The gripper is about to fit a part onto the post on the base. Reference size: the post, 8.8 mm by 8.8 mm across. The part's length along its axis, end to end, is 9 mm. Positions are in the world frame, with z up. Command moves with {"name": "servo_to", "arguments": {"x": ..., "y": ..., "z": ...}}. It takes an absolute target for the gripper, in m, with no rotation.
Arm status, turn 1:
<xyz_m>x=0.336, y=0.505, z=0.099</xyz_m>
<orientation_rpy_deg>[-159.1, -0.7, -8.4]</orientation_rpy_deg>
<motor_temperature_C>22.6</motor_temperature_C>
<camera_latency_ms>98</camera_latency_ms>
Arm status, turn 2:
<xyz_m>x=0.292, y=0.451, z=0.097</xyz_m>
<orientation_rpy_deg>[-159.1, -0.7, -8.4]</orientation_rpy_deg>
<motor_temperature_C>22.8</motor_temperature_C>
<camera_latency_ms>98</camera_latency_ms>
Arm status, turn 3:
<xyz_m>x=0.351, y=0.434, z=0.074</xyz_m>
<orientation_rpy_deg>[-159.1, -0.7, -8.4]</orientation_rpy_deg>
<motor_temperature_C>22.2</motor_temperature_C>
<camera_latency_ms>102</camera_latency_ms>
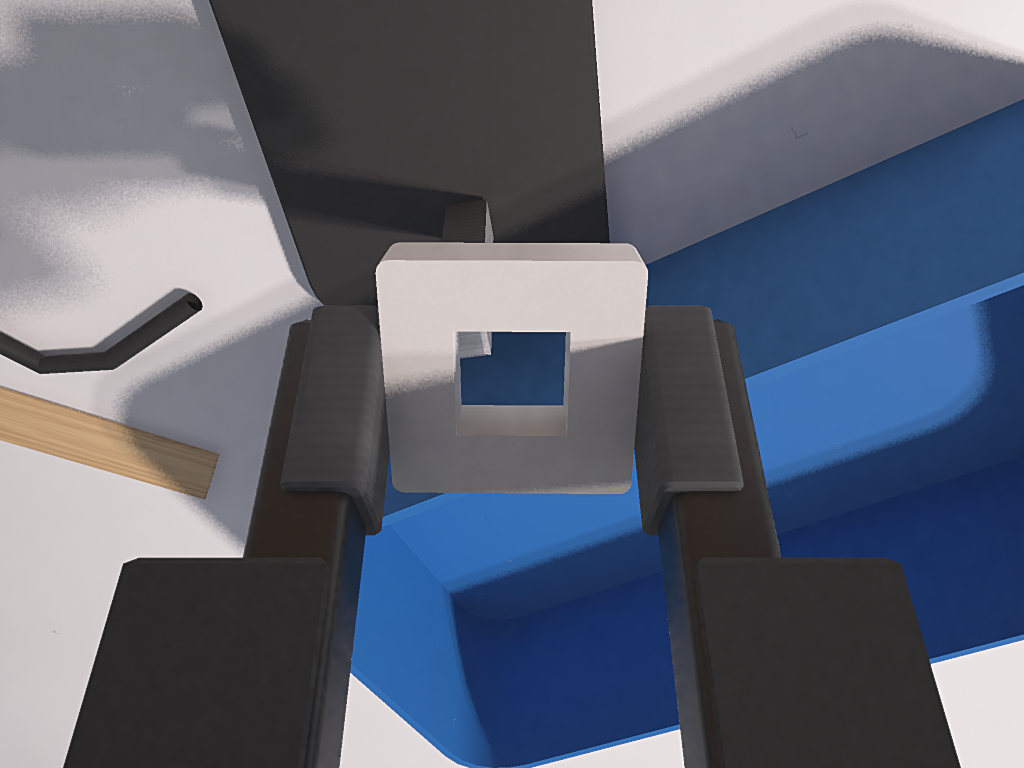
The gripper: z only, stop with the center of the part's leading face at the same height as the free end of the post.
{"name": "servo_to", "arguments": {"x": 0.351, "y": 0.434, "z": 0.056}}
